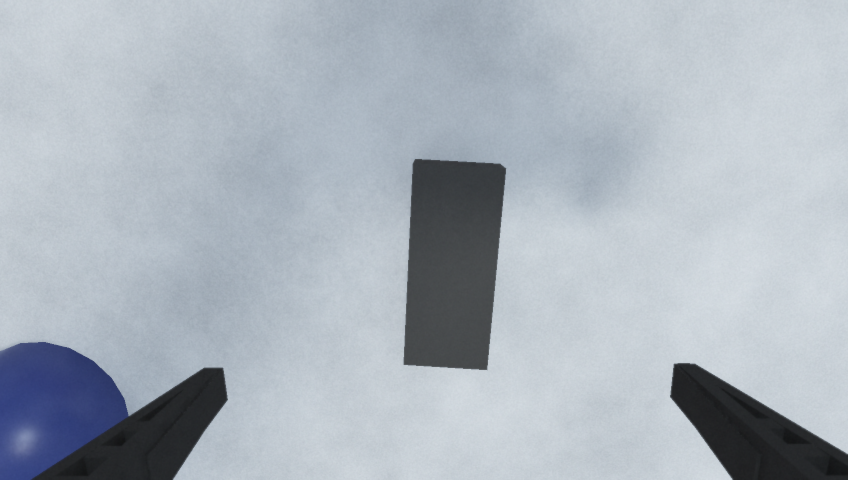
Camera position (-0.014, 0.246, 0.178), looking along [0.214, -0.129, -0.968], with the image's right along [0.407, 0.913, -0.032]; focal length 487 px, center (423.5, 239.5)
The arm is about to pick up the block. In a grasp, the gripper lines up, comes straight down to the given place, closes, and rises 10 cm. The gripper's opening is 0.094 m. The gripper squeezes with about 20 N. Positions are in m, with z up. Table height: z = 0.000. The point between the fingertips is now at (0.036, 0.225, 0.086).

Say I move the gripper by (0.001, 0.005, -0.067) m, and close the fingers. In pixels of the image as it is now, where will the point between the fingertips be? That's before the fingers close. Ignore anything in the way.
(457, 276)

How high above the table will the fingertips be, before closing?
0.019 m

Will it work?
No.

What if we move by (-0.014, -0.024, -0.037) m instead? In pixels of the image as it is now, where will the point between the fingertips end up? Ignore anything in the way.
(346, 303)
